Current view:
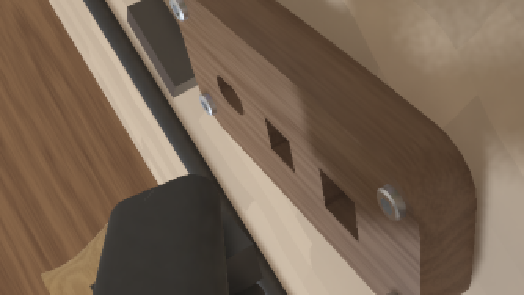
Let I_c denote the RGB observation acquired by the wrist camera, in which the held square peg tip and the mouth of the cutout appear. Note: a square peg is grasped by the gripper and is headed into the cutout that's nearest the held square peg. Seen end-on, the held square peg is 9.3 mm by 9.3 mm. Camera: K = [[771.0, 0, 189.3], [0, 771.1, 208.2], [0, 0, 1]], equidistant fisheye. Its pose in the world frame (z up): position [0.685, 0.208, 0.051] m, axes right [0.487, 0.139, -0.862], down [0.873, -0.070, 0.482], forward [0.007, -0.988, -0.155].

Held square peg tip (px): (244,244)
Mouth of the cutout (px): (339,205)
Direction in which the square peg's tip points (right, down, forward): [0.86, -0.48, 0.15]
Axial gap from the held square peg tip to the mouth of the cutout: 16 mm
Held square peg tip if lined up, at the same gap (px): (256,253)
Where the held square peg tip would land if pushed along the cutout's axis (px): (324,197)

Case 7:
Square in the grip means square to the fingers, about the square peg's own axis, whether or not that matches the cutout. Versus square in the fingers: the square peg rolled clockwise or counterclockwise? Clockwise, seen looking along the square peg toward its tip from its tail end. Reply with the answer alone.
Clockwise

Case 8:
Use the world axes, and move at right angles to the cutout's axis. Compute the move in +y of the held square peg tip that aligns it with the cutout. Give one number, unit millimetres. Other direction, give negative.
5

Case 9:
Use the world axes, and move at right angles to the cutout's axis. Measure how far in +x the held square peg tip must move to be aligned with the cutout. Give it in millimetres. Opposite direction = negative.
2

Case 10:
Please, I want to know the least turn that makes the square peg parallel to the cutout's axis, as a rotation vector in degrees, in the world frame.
[0, 0, 0]

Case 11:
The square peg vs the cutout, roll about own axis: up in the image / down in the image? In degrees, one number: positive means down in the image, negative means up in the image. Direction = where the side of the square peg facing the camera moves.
0

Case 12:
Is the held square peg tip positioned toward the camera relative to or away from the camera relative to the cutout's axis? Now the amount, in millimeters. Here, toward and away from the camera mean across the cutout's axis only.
Away, 5 mm

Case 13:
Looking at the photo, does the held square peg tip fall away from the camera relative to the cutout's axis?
Yes

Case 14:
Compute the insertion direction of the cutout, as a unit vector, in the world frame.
[0.00, 0.00, -1.00]
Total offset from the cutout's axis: 5 mm
